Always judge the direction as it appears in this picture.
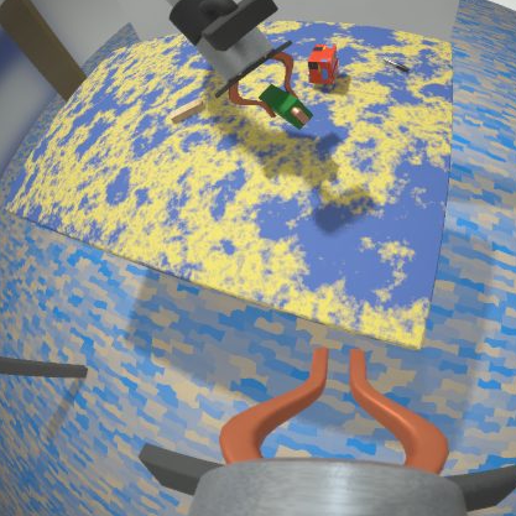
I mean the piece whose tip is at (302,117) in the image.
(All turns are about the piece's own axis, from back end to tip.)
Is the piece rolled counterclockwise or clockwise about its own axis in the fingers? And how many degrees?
12° counterclockwise
